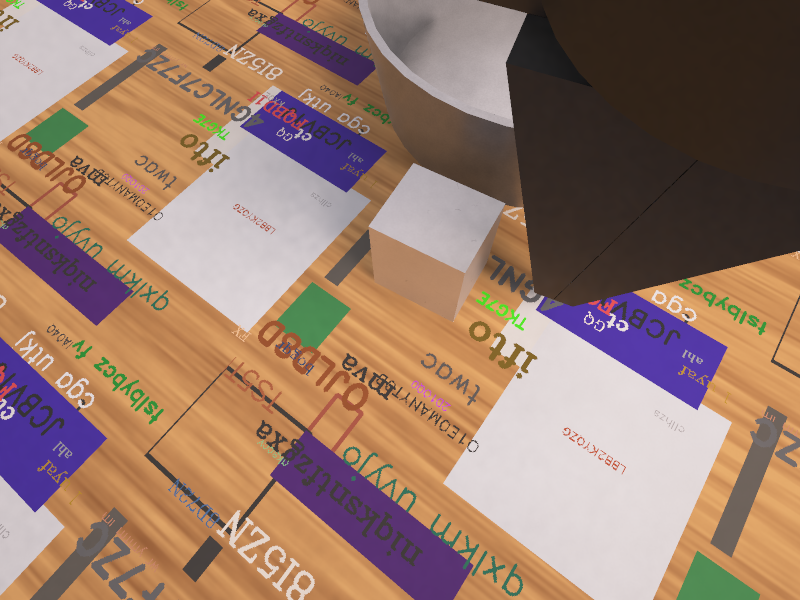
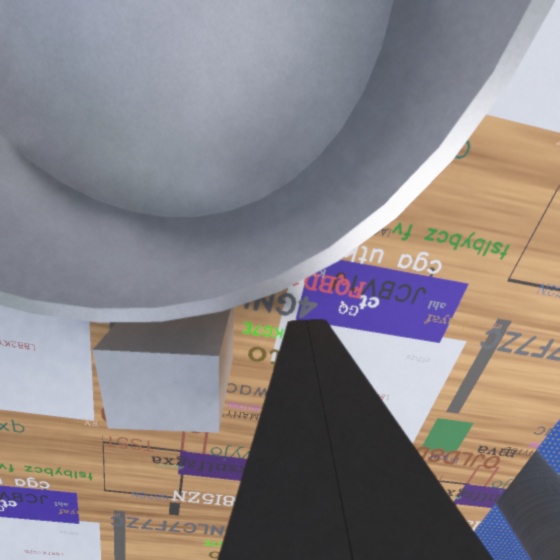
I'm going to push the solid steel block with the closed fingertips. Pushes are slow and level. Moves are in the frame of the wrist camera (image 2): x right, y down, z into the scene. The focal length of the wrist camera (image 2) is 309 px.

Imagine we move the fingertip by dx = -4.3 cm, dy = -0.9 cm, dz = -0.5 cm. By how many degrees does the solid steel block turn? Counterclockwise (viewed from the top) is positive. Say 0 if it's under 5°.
25

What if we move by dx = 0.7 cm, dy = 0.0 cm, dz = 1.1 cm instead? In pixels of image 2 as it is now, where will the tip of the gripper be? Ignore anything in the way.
(321, 322)

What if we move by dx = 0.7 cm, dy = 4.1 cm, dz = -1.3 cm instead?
(330, 454)
